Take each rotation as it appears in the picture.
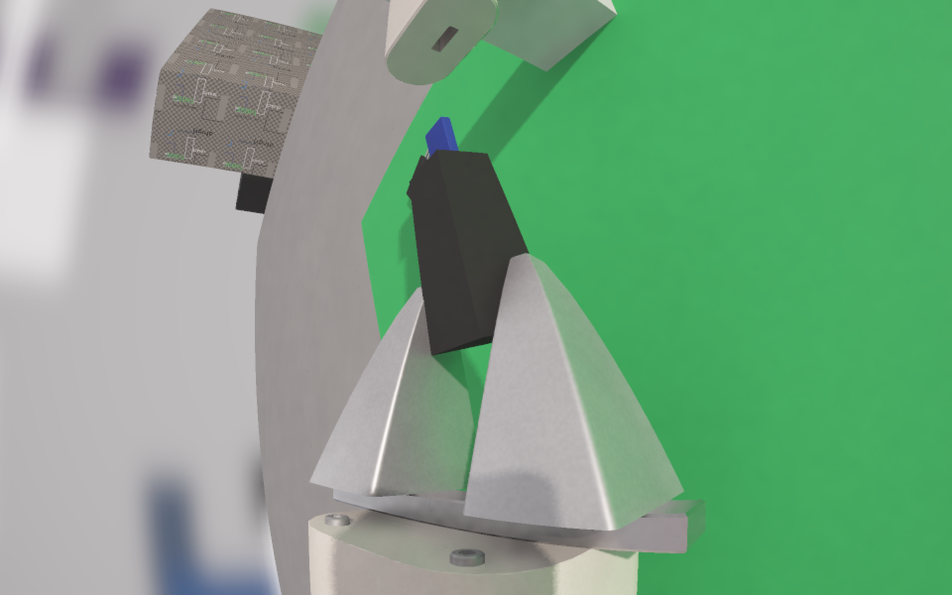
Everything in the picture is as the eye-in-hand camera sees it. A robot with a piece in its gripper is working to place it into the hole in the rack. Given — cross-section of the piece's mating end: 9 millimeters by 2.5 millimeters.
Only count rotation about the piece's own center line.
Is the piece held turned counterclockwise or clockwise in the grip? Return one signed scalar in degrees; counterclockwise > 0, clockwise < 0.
17
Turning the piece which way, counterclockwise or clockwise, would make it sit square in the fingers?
Clockwise
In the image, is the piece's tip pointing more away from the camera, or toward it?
Away
